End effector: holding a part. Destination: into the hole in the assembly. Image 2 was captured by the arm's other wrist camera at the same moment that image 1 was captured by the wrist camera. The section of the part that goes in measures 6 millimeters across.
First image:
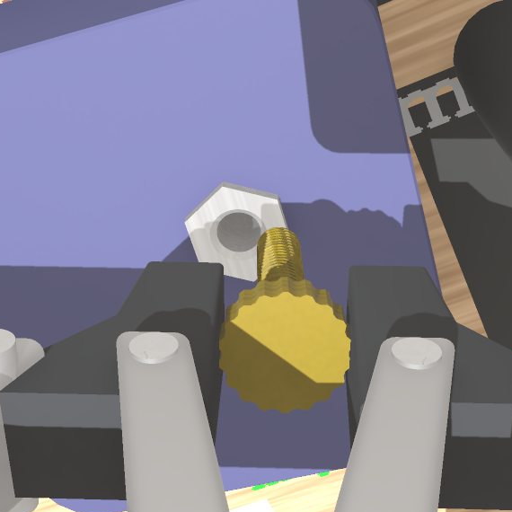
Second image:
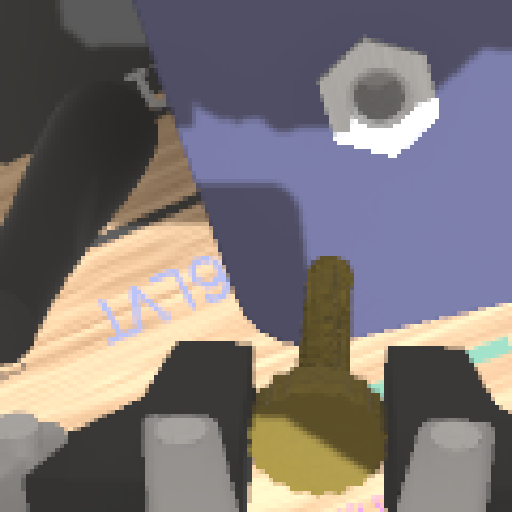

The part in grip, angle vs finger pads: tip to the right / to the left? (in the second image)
right
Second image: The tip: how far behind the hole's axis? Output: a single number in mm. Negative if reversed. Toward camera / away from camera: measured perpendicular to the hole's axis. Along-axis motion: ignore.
13
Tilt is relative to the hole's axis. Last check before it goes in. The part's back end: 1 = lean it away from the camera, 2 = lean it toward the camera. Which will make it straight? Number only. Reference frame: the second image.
2
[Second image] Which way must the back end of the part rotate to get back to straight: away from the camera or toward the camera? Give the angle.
Toward the camera, 7°
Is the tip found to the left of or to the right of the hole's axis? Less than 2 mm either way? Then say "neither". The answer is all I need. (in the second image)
left
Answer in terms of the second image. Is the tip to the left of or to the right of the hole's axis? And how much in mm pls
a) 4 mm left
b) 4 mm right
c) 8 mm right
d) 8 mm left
d
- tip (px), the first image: (278, 246)
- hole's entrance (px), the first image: (238, 235)
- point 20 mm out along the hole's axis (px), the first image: (232, 297)
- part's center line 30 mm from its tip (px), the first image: (284, 345)
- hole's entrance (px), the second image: (379, 99)
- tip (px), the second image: (330, 274)
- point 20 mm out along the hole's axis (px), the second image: (386, 142)
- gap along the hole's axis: 30 mm
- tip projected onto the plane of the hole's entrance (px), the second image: (330, 188)
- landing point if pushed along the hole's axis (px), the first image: (281, 157)
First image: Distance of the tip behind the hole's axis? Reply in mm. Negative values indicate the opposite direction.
-14
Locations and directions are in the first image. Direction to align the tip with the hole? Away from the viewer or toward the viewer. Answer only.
away
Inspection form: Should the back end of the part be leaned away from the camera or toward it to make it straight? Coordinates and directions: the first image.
The back end should be leaned 7° away from the camera.
